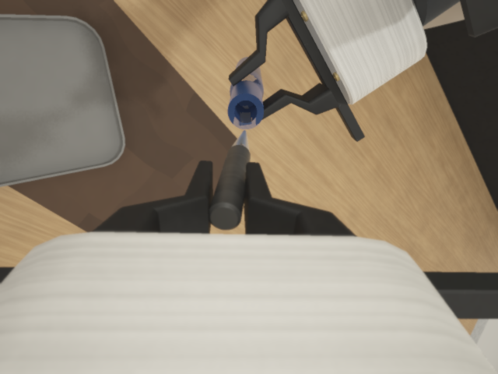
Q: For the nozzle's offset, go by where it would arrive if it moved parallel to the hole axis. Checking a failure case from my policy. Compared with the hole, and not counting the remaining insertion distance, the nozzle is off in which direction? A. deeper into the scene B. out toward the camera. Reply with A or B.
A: A
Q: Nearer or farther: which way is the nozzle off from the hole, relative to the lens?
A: Farther
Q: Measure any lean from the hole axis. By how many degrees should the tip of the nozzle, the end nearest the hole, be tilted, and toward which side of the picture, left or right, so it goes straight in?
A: 3° to the left
